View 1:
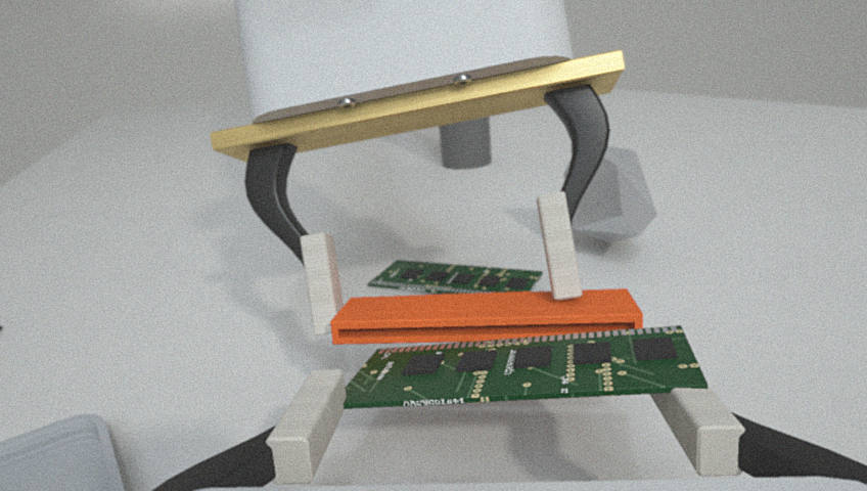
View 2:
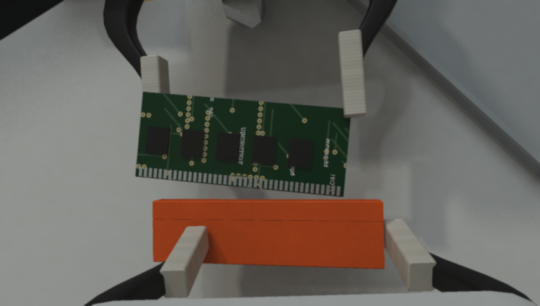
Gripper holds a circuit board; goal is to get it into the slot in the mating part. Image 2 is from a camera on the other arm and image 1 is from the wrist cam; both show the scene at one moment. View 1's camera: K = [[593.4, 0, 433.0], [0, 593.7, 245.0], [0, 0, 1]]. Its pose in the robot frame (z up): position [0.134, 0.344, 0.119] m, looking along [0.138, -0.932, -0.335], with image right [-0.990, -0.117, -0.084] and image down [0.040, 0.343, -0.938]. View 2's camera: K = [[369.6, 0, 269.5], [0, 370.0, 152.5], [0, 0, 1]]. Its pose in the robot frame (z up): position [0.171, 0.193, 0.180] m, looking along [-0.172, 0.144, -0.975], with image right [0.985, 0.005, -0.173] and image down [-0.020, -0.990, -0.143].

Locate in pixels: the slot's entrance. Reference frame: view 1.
[481, 330]
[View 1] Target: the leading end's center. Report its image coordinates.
[519, 340]
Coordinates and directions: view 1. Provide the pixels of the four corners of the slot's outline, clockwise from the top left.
[340, 329], [631, 322], [631, 331], [341, 337]
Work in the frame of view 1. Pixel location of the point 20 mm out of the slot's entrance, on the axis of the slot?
[477, 358]
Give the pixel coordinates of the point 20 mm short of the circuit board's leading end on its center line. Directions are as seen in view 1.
[511, 371]
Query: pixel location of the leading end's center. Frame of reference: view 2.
[237, 186]
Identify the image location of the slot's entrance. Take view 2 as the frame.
[263, 200]
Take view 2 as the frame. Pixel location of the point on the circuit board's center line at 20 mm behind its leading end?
[242, 135]
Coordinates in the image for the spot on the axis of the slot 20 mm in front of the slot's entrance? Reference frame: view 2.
[262, 147]
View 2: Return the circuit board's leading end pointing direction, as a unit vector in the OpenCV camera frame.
[-0.09, 1.00, 0.00]
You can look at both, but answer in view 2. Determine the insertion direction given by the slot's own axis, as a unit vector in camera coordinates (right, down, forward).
[0.02, 1.00, -0.02]
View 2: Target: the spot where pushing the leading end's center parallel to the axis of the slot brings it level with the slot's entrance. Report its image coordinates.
[237, 199]
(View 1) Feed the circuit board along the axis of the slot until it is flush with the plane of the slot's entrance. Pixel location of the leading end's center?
[519, 333]
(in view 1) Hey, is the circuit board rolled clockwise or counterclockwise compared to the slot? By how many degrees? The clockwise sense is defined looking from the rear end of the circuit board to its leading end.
Counterclockwise, 6°
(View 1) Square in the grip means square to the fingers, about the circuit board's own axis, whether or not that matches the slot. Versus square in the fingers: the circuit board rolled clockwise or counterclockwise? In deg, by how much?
Counterclockwise, 6°
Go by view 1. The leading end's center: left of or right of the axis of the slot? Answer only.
Right
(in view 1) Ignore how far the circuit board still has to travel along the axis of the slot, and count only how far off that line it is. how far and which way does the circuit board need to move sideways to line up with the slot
10 mm left
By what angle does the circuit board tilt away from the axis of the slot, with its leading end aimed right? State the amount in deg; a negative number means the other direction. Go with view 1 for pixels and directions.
6
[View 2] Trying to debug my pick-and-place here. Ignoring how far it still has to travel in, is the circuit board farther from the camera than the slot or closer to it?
Farther
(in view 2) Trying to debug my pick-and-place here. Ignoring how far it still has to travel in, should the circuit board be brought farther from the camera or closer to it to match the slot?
Closer
